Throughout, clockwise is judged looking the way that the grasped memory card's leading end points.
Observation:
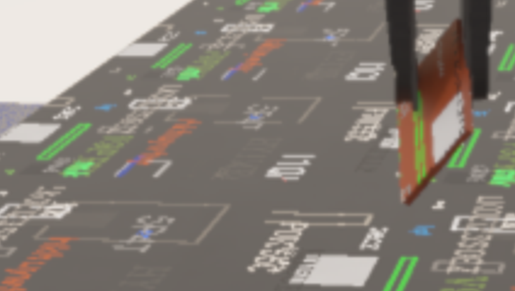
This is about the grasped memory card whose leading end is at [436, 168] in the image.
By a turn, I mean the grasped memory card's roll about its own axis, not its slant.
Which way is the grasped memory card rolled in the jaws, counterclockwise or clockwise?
Counterclockwise
